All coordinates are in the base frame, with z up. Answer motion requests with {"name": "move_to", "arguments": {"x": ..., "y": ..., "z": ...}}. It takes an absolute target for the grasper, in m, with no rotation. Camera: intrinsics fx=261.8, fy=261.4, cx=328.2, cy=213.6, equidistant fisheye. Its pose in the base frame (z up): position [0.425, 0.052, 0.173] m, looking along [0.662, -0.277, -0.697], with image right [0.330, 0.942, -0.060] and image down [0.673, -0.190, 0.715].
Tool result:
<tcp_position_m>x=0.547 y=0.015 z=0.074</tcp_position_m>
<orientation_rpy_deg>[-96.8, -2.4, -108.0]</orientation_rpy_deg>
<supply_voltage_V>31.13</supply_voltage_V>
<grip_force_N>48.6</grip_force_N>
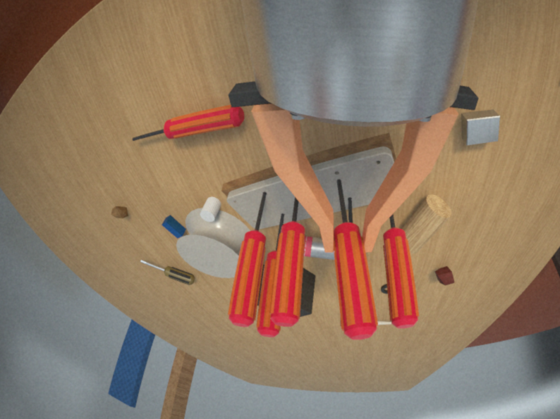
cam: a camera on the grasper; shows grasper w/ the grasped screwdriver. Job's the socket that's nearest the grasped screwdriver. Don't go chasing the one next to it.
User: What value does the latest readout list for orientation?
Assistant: [-96.8, -2.4, -108.0]
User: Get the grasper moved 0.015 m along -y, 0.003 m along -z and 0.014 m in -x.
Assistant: {"name": "move_to", "arguments": {"x": 0.533, "y": 0.000, "z": 0.071}}
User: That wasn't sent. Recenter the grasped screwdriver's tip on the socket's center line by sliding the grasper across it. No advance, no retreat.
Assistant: {"name": "move_to", "arguments": {"x": 0.545, "y": 0.014, "z": 0.074}}
